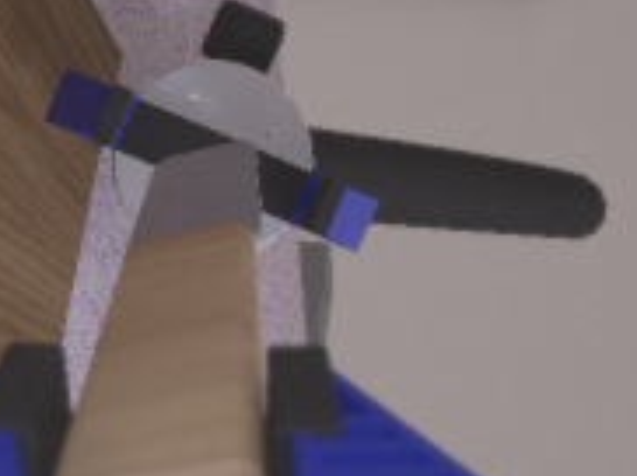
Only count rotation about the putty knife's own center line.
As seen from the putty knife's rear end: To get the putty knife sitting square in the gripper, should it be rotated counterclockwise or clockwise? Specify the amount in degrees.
13 deg clockwise
